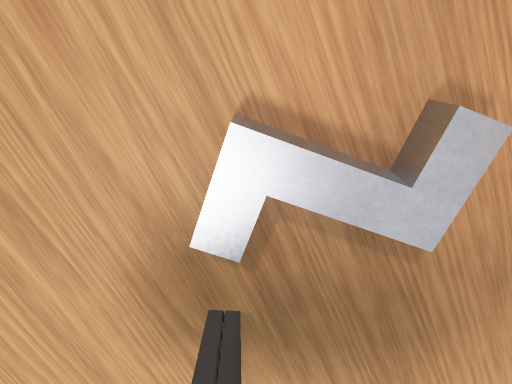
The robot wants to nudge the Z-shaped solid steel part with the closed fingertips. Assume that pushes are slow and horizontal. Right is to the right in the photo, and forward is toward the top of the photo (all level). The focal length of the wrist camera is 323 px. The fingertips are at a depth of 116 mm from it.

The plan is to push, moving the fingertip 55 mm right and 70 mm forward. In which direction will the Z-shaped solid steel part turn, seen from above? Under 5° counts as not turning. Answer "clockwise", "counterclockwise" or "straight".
counterclockwise
